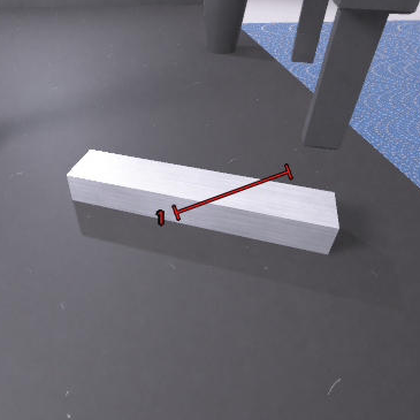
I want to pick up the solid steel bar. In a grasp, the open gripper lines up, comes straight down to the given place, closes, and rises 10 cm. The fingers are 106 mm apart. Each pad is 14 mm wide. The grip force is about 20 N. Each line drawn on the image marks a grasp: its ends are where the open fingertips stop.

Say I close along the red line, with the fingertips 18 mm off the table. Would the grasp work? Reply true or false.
false
